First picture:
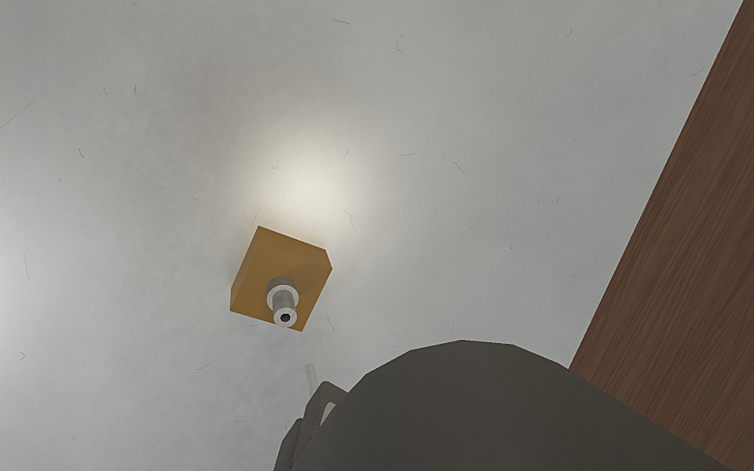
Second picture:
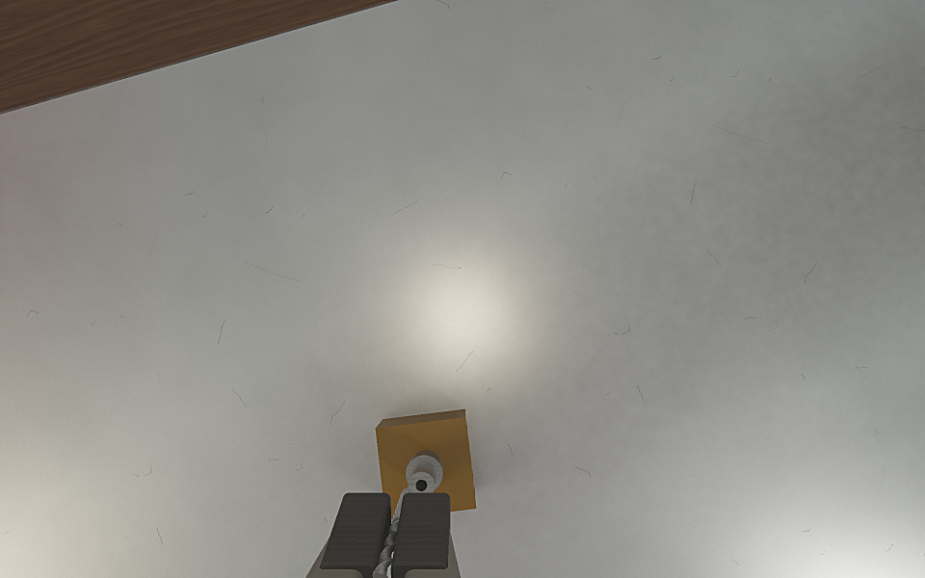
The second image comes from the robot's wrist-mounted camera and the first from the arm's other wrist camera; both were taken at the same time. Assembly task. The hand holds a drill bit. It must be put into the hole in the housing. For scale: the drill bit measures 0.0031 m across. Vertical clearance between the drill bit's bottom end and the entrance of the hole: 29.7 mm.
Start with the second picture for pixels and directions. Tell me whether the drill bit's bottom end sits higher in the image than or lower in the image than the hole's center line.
Higher
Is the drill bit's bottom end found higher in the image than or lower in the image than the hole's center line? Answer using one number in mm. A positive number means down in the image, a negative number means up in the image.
-6
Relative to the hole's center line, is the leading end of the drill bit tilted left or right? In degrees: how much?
0°
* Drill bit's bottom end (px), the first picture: (309, 366)
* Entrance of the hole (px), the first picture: (285, 317)
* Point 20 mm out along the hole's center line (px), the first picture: (289, 348)
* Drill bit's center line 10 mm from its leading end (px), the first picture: (313, 386)
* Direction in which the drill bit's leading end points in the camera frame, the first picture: [-0.23, -0.36, 0.90]
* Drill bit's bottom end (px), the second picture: (407, 493)
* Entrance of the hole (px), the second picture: (421, 485)
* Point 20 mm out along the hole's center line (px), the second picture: (416, 504)
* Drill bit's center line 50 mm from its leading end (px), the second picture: (383, 568)
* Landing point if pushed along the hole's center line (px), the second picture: (415, 467)
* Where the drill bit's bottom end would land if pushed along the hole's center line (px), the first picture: (300, 319)
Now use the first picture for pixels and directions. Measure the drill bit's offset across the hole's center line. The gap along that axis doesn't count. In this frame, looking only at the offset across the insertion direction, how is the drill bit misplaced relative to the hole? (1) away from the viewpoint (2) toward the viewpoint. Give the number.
1
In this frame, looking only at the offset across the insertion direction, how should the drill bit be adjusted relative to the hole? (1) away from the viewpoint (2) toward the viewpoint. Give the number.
2
